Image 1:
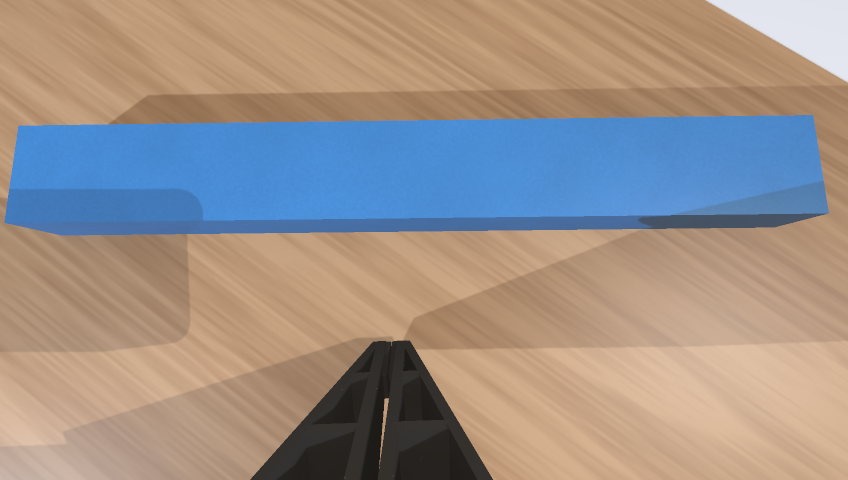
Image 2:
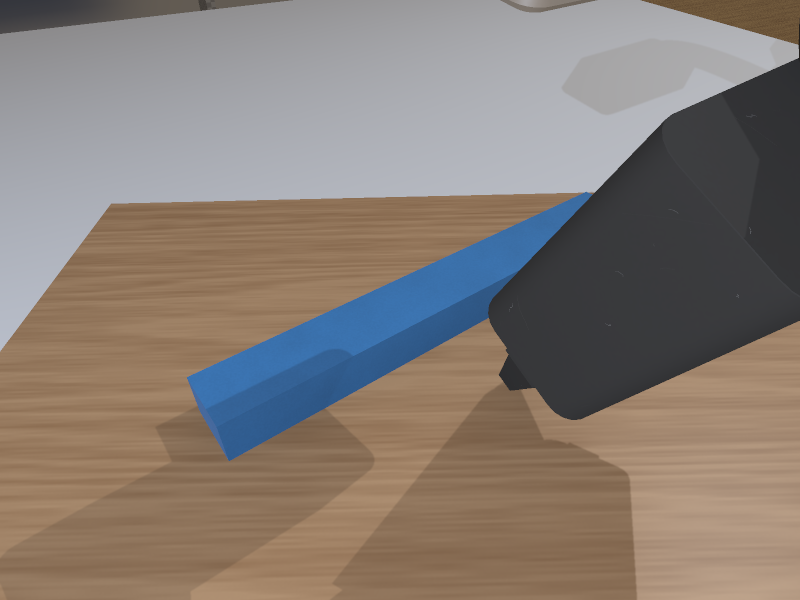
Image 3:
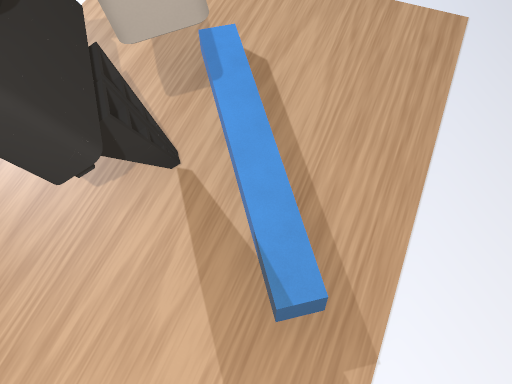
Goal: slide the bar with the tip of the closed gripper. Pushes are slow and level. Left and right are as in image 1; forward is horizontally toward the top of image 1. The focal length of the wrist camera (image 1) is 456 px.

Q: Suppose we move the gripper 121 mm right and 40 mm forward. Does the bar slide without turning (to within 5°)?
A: Yes.

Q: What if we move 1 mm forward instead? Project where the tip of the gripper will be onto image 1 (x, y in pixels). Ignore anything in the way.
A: [391, 346]

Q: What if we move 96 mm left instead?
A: [32, 351]
